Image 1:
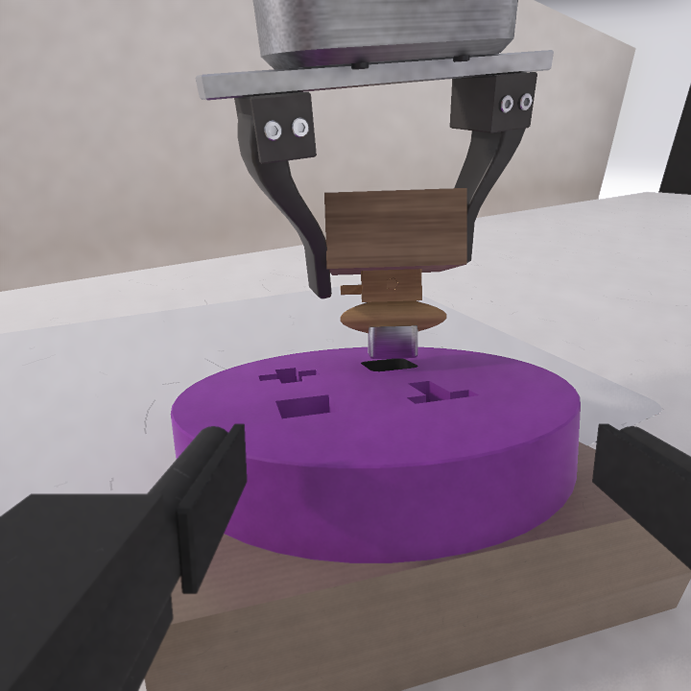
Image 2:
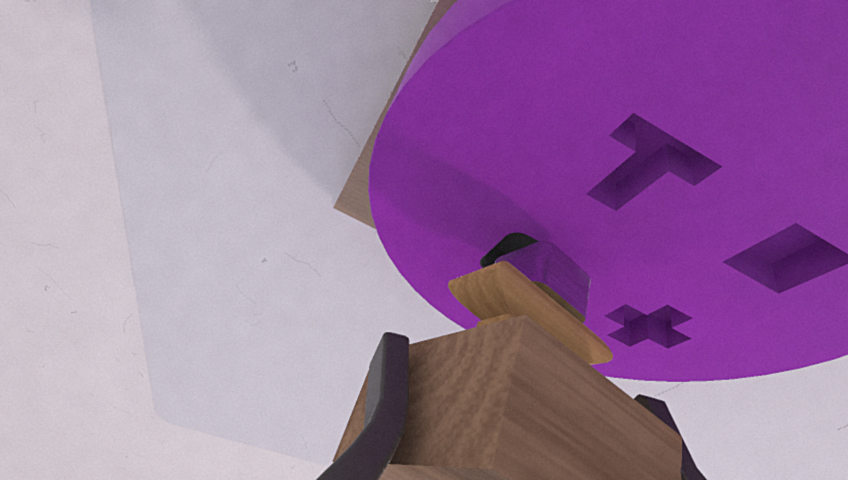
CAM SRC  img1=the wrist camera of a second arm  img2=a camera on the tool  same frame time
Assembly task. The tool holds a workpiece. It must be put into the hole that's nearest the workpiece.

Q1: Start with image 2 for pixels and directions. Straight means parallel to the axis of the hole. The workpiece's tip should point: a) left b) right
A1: a

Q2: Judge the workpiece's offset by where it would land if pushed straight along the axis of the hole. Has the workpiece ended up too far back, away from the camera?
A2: No

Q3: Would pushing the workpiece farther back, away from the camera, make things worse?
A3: No

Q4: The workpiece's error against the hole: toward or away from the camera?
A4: Toward

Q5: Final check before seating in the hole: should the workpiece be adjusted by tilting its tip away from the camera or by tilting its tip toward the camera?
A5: It should be adjusted by tilting its tip 2° away from the camera.

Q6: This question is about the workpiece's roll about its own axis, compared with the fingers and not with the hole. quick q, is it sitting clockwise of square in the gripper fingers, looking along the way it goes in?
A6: yes

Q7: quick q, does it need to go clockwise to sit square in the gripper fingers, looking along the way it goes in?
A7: no

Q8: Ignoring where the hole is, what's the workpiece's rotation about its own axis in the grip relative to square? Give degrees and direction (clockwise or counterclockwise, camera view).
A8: 20° clockwise

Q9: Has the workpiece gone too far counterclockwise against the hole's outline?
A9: No

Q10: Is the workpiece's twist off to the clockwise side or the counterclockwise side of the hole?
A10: clockwise

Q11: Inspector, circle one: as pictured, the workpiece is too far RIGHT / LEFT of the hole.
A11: Right

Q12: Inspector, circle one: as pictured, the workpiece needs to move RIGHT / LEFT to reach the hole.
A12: Left
